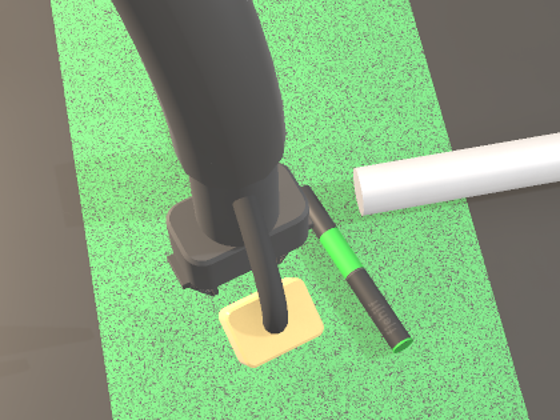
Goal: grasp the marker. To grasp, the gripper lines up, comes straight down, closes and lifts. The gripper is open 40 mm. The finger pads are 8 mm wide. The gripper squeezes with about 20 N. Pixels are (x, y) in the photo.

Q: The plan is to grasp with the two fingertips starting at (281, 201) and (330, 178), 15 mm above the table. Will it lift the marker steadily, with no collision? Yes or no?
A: No
